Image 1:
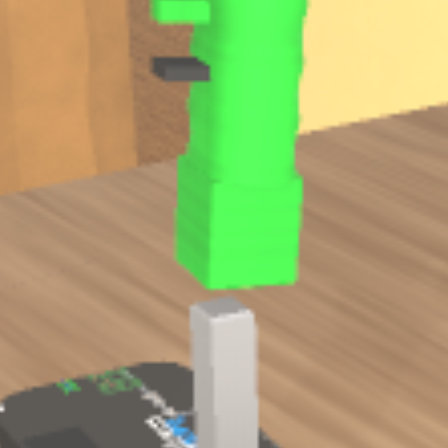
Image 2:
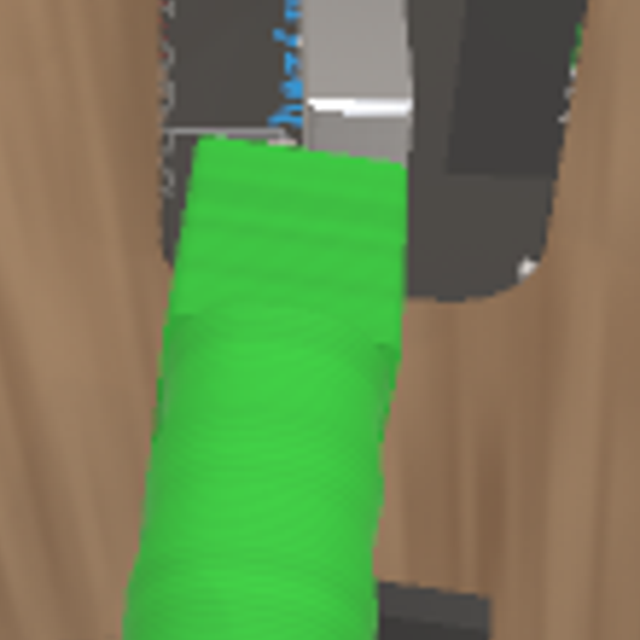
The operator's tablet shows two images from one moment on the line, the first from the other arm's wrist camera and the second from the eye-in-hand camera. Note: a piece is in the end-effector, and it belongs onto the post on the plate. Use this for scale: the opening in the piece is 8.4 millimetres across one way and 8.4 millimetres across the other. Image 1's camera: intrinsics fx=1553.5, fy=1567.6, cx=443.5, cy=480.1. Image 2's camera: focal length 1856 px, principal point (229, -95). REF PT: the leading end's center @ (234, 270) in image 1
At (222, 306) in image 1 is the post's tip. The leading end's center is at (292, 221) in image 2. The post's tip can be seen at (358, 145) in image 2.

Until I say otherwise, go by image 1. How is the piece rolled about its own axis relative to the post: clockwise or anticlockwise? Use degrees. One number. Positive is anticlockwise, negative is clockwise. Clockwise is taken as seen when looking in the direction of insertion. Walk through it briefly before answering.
Across its leading end, its midline runs from (190, 274) to (278, 267)
Matched to the post, that would run from (191, 275) to (276, 266)
So it's rolled about 4° clockwise
So: -4

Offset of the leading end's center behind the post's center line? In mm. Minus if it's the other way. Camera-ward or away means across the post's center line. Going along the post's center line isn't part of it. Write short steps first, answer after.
Image 1: leading end at (234, 270), post at (222, 306)
Image 2: leading end at (292, 221), post at (358, 145)
Let g be the gap along the axis, d the offset away from image 1's camera, and s the offset to the right in image 1
s ≈ 2.3 mm
In image 1 it looks 5.7 mm out along the axis: 0.92 g + 0.4 d = 5.7
In image 2 it looks -5.3 mm across the axis (right is positive): -0.53 d - 0.85 s = -5.3
Solving: g = 3.5 mm, d = 6.3 mm
So: 6.3

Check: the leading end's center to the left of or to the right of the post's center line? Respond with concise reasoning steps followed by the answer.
Leading end at (234, 270), post at (222, 306)
Gap along the axis ≈ 3.5 mm
Pushed straight on, it lands at (235, 290)
Its miss has a component of 14.0 px to the right
Scale that way ≈ 6.18 px/mm
Offset = 14.0 / 6.18 = 2.3 mm
So: Right

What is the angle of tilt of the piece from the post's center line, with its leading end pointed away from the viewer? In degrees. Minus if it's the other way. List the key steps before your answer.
If it were straight, the piece would be seen about 68° from end-on
It's seen about 70° from end-on
Its rear end leans 70 - 68 = 2° away from the viewer, so its leading end points toward the viewer
So: -2

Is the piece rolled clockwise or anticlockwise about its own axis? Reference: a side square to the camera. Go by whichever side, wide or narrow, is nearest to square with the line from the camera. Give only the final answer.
Anticlockwise

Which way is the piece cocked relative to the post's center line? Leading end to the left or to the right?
Left
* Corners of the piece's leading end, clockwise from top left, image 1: (172, 258), (259, 252), (298, 284), (208, 291)
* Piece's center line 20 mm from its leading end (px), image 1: (241, 150)
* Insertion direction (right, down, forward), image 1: [-0.04, 0.87, 0.50]
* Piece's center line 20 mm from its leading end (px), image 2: (268, 438)
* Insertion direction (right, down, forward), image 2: [0.01, -0.59, 0.81]
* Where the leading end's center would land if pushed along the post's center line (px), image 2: (291, 188)

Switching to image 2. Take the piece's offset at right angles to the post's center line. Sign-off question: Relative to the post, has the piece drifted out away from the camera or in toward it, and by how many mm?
Out away from the camera, 4.3 mm

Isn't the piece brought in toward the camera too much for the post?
No
